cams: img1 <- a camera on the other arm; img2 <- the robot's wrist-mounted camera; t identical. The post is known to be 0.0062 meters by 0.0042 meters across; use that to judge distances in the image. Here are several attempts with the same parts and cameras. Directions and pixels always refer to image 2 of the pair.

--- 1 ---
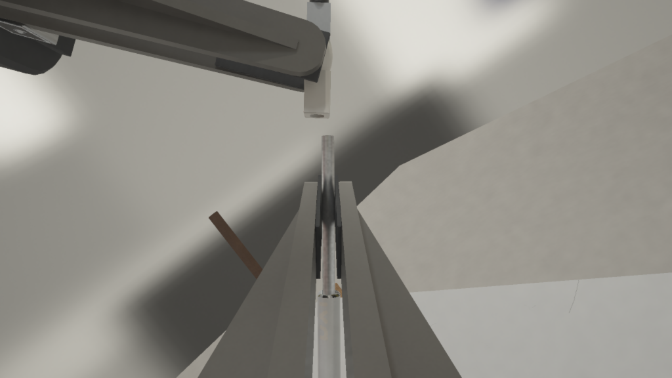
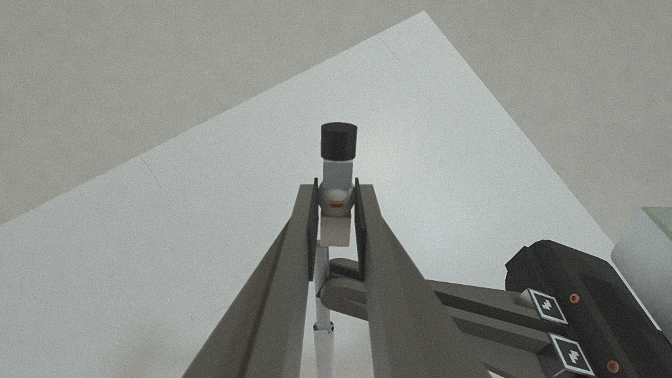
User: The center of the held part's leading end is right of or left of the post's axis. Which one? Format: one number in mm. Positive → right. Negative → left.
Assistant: 5.2
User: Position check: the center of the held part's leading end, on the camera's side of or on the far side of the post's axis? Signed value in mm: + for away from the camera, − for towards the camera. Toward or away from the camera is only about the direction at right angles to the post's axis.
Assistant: -3.7
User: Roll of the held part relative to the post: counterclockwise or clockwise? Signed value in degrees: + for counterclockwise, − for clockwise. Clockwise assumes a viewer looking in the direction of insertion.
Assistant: 1
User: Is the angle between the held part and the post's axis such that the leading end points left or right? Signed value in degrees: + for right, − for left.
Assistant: -2
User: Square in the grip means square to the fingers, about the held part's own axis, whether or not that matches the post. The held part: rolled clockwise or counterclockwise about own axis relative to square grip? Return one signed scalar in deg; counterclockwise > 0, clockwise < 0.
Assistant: 0
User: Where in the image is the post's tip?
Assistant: (320, 243)
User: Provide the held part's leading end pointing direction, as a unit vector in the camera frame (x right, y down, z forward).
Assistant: [-0.03, 0.81, 0.58]

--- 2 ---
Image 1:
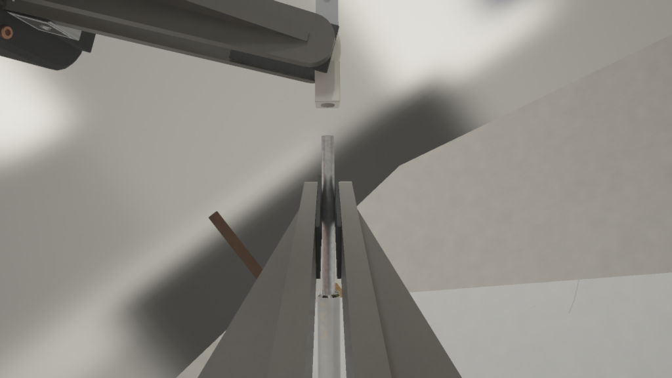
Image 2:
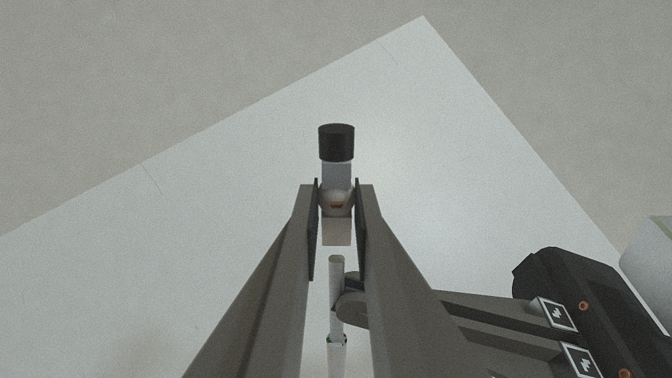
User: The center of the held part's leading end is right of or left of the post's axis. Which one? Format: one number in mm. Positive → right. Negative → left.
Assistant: 0.0
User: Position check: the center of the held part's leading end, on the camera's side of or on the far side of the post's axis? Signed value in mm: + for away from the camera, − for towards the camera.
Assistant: 0.0
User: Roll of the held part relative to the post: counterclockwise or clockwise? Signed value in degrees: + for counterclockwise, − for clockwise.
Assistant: 0
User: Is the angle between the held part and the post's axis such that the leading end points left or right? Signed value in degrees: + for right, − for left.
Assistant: 0
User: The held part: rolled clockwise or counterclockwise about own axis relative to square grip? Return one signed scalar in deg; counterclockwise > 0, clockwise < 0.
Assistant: 0
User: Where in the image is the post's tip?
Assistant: (336, 258)
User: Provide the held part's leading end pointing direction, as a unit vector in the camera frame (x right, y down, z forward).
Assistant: [0.01, 0.80, 0.61]
